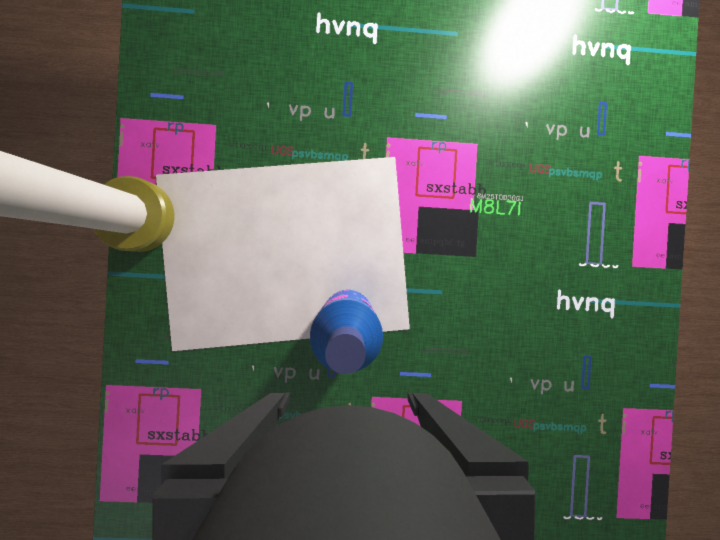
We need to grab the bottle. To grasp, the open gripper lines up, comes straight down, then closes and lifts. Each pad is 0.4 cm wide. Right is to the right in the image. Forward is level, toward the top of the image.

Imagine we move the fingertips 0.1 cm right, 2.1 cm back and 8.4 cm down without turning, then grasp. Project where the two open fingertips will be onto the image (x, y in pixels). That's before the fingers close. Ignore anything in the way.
[313, 375] and [387, 375]

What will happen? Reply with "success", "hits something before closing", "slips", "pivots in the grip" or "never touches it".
never touches it

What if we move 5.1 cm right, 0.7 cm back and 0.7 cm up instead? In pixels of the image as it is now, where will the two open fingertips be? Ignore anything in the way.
[397, 415] and [518, 415]

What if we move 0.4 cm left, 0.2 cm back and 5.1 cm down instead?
[300, 365] and [386, 365]
